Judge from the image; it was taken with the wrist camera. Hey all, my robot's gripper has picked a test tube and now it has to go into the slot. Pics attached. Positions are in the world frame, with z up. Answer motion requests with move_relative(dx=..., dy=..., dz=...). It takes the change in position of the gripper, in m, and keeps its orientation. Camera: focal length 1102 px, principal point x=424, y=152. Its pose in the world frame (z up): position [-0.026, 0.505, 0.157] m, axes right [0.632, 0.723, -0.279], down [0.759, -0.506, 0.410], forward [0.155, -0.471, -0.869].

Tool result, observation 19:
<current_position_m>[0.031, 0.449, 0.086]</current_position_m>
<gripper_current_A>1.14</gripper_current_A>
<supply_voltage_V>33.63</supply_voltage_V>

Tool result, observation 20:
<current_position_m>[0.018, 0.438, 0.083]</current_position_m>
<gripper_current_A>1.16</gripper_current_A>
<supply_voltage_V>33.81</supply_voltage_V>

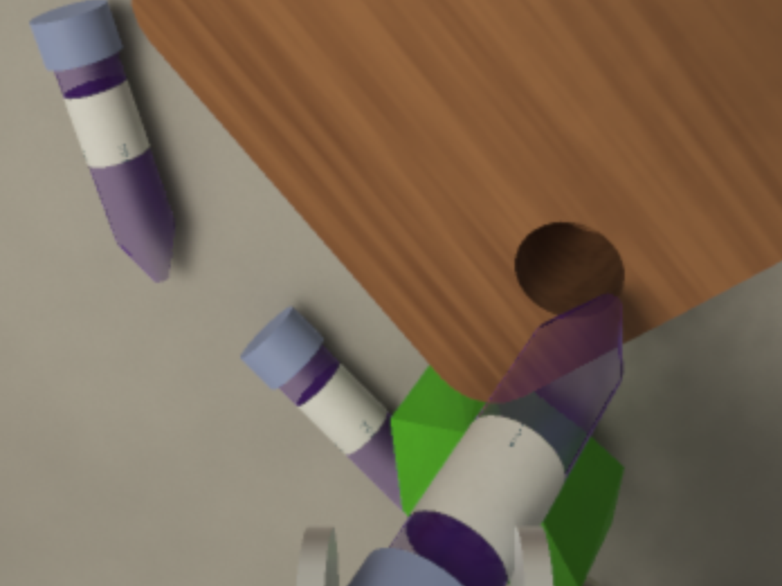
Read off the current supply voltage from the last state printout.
33.81 V
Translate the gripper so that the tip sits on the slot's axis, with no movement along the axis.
move_relative(dx=-0.004, dy=-0.004, dz=0.000)
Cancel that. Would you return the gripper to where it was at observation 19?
move_relative(dx=0.013, dy=0.011, dz=0.003)
